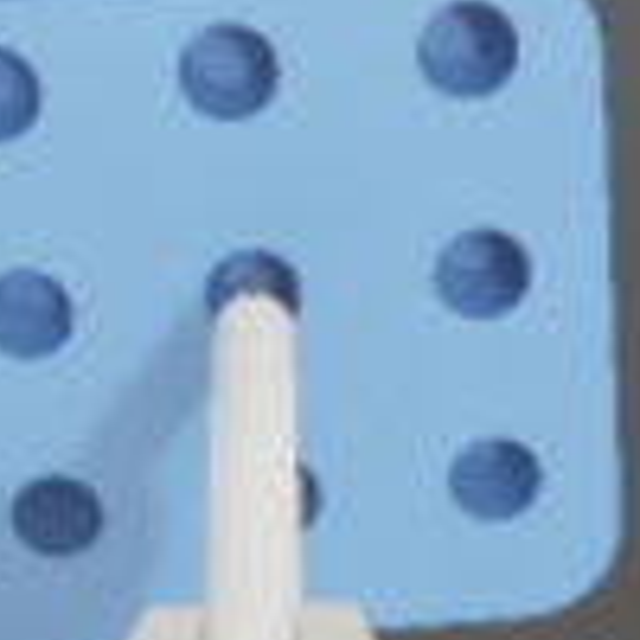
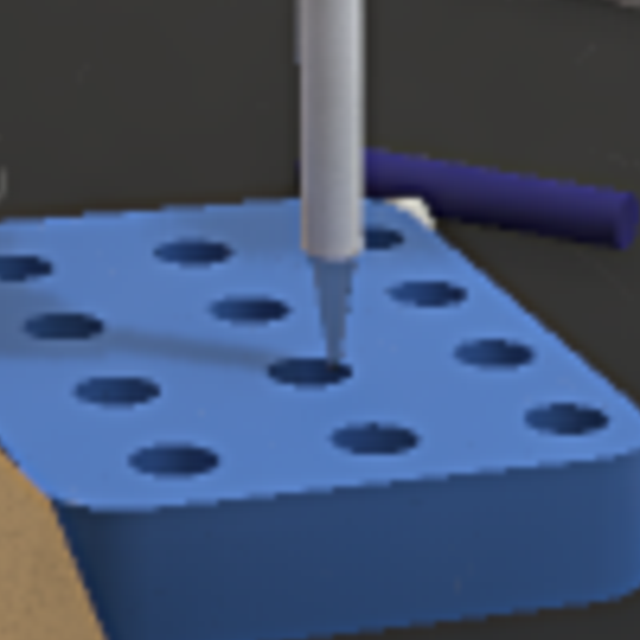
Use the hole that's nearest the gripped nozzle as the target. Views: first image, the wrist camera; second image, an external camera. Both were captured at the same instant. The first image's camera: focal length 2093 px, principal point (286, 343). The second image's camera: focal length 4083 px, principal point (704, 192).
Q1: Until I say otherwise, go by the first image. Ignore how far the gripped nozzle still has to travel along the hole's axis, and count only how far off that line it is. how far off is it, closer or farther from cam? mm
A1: closer, 3.6 mm
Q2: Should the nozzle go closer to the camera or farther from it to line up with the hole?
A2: Farther
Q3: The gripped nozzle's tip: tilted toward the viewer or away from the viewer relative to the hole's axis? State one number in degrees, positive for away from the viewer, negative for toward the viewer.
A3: -2
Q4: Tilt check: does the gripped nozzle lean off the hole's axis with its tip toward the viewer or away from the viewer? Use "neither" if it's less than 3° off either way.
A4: neither
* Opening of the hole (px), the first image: (252, 294)
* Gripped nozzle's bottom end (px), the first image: (254, 267)
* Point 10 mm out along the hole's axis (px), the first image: (251, 326)
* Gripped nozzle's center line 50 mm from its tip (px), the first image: (252, 468)
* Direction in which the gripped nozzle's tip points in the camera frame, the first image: [-0.01, -0.43, 0.90]
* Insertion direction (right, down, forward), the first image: [0.00, -0.39, 0.92]
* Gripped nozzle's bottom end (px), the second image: (334, 369)
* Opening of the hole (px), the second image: (308, 371)
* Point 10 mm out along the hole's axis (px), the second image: (310, 303)
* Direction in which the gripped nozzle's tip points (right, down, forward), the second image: [-0.02, 0.95, 0.32]
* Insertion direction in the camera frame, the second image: [-0.05, 0.95, 0.29]
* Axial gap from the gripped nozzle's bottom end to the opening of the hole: 0.2 mm
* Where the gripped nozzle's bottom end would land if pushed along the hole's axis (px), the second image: (334, 370)
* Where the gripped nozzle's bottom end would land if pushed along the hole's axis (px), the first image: (254, 266)
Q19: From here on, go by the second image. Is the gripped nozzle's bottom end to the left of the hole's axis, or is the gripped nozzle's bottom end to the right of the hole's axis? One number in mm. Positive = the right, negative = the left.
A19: 3.5
